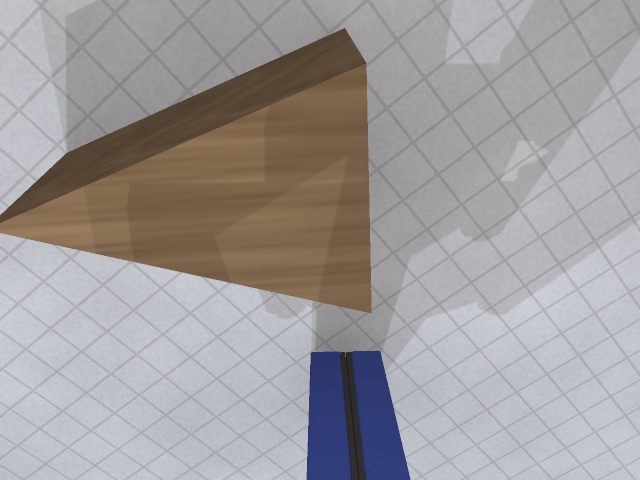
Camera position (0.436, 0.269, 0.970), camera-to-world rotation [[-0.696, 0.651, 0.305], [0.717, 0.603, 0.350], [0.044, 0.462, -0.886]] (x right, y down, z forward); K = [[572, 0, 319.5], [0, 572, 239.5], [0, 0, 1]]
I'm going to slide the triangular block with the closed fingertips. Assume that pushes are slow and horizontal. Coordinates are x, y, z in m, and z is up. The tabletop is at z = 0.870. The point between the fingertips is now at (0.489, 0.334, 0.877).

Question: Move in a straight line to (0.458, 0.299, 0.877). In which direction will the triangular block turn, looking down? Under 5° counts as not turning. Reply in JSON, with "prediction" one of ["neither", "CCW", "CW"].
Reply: {"prediction": "CCW"}
